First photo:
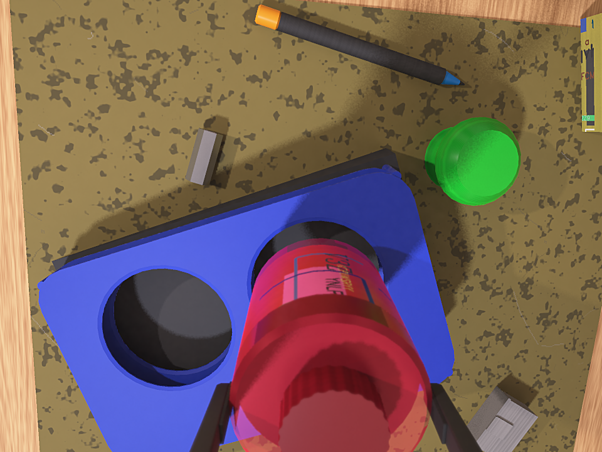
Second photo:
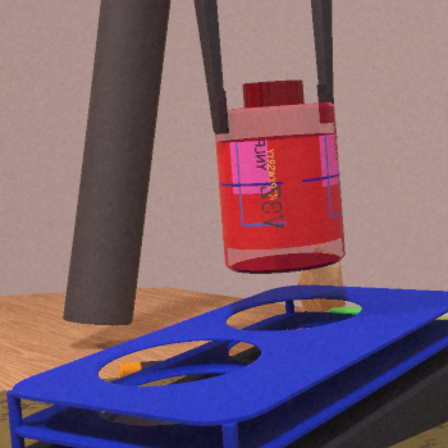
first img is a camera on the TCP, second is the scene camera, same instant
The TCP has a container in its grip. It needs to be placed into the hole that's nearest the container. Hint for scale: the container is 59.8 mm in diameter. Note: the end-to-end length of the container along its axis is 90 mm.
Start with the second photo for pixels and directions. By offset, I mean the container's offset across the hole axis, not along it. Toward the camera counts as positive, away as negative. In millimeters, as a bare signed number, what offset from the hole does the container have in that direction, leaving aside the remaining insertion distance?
-2.1
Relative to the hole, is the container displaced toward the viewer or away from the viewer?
Away from the viewer
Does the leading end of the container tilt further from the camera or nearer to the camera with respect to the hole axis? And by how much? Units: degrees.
0°
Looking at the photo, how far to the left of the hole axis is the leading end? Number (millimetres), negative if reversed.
2.1
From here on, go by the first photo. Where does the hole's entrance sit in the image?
[317, 286]
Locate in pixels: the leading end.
[318, 300]
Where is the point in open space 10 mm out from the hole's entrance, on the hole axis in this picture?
[318, 293]
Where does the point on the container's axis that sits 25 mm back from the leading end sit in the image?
[321, 326]
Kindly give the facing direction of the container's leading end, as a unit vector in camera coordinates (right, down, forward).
[-0.01, -0.25, 0.97]
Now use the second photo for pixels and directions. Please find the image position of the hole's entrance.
[294, 311]
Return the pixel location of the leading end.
[285, 262]
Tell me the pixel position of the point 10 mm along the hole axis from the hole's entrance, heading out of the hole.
[292, 292]
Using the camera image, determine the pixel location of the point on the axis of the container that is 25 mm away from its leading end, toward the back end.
[282, 212]
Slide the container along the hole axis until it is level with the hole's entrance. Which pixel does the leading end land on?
[289, 311]
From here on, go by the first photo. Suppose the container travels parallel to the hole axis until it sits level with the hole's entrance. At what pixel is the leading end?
[316, 280]
